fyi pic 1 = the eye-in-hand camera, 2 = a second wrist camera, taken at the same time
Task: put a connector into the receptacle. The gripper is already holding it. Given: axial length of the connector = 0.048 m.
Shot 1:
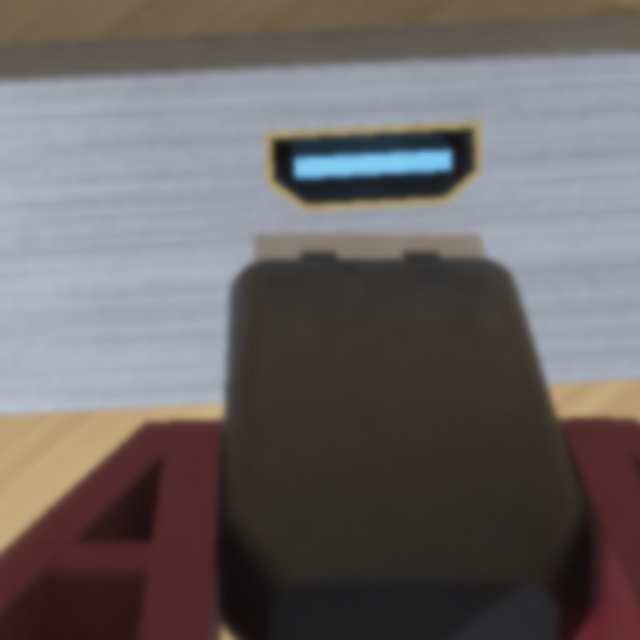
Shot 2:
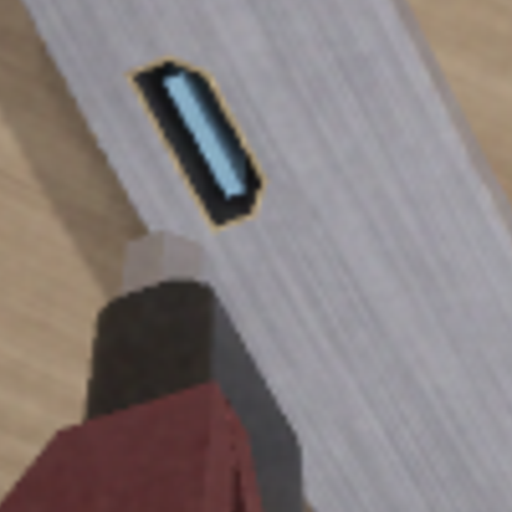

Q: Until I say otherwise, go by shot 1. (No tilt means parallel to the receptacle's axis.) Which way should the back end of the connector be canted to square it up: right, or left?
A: It should be canted right.
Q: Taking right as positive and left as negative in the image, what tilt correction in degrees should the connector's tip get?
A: -3°
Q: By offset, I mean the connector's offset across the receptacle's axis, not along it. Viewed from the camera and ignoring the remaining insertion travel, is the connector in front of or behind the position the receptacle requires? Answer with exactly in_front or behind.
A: in_front
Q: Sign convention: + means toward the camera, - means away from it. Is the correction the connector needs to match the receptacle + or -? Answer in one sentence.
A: The correction is -.
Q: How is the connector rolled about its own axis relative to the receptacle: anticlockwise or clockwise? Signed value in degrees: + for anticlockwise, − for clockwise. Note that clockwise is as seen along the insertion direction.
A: -2
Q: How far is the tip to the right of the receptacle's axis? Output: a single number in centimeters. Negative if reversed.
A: -0.26
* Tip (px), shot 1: [366, 266]
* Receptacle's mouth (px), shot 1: [374, 167]
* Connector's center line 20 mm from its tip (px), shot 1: [381, 390]
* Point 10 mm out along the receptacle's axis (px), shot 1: [389, 209]
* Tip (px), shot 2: [202, 309]
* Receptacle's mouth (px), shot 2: [203, 141]
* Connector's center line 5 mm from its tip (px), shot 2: [201, 350]
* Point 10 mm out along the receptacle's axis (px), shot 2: [197, 197]
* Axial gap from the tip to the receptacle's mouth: 2.23 cm
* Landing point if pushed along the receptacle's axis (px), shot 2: [216, 170]
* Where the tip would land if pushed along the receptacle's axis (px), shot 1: [336, 166]
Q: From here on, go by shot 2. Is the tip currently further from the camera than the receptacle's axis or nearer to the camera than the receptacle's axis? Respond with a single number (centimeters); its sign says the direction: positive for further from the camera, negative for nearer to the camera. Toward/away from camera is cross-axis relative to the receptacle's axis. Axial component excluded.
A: 0.25
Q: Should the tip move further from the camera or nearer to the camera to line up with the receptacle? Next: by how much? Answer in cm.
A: 0.25 cm nearer
